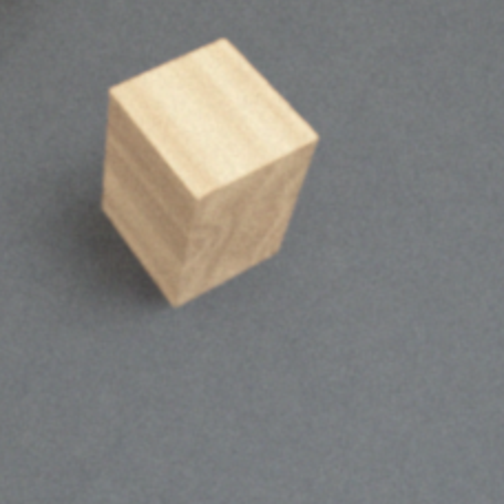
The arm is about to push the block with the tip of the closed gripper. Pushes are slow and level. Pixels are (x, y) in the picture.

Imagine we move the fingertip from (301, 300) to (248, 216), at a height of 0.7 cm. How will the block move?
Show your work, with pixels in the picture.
In the picture, it goes mostly up.
The center of mass is at (199, 176). Projected to the push's height, it's at (190, 217).
The push's line passes right of the center of mass.
Pushing up, right of the center of mass, turns it counterclockwise.
Answer: It slides, and turns counterclockwise by about 25° (seen from above).
